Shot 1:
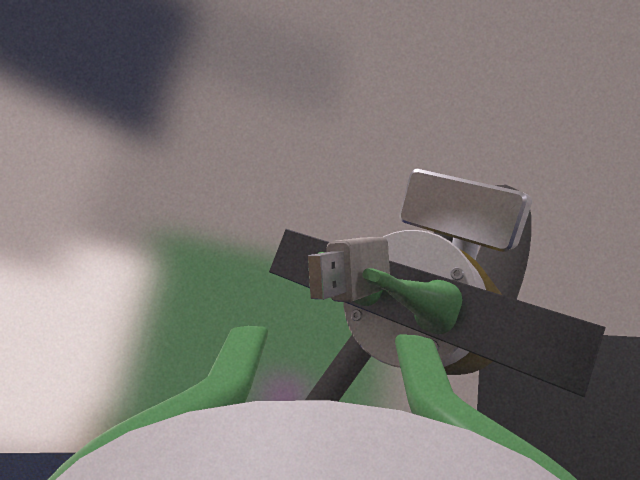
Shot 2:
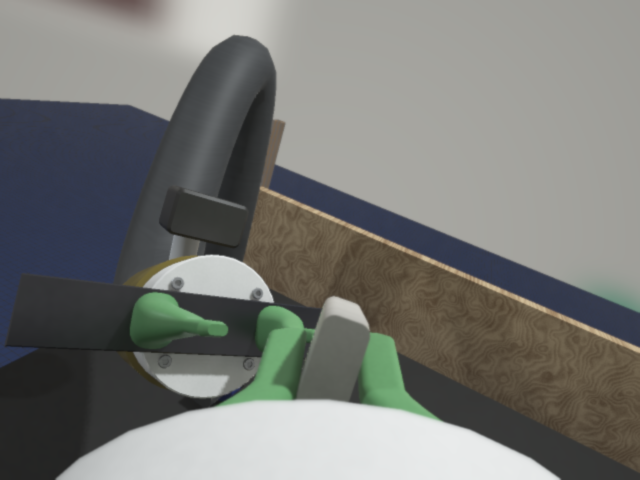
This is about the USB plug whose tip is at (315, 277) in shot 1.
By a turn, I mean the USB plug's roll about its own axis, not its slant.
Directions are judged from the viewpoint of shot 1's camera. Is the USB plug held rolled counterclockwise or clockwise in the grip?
counterclockwise

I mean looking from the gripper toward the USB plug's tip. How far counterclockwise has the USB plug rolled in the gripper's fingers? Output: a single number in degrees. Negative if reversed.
-16

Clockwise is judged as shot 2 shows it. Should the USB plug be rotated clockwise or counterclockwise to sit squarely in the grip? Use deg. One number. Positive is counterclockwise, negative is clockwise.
16

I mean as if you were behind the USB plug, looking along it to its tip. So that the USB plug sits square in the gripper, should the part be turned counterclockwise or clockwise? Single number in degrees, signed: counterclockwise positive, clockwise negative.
16
